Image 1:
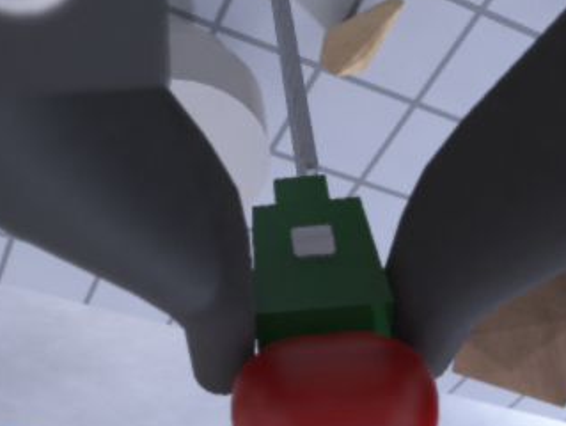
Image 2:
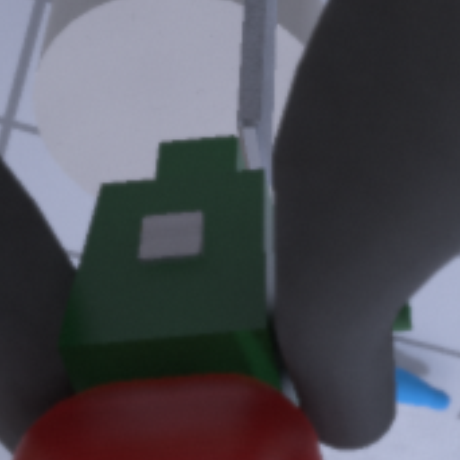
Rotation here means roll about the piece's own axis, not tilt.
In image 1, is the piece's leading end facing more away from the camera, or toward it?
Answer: away
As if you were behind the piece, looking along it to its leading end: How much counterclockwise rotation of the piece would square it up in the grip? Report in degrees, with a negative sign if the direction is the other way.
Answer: -2
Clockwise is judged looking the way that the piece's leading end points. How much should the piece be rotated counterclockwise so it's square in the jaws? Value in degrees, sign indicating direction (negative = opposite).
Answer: -2
